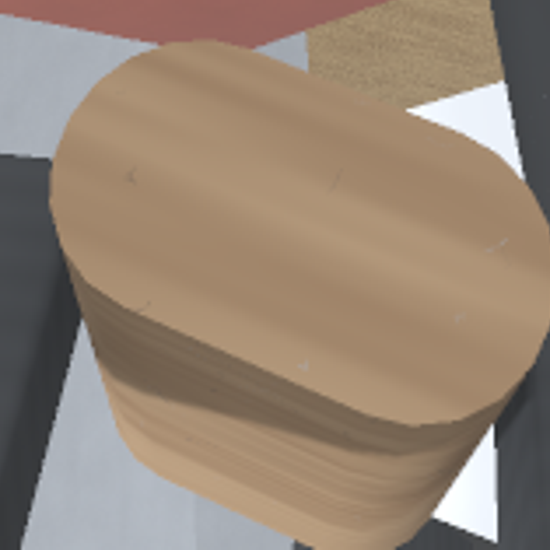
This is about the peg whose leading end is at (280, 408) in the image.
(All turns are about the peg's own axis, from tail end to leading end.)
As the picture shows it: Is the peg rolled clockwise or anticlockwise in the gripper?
clockwise
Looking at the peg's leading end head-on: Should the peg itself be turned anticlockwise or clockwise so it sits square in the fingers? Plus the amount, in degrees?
clockwise, 16.3°
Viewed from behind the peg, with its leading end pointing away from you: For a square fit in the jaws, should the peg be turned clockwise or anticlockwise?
anticlockwise
